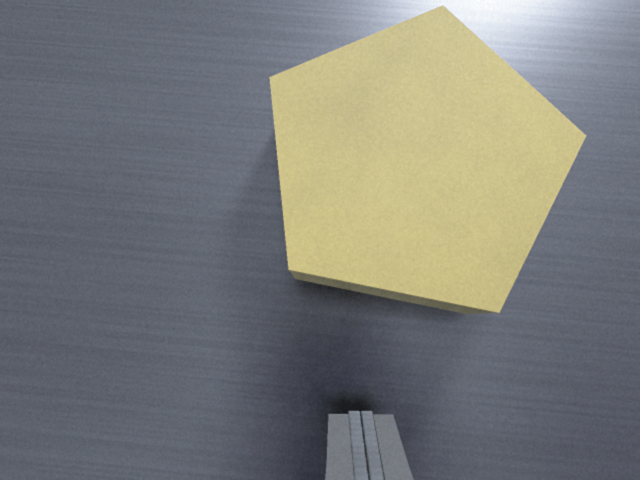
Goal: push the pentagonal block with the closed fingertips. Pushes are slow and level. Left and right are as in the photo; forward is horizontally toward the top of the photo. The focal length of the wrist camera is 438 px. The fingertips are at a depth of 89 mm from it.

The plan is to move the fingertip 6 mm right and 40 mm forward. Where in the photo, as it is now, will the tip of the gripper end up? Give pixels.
(384, 245)

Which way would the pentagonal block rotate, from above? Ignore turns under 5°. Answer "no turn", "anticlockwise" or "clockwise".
no turn
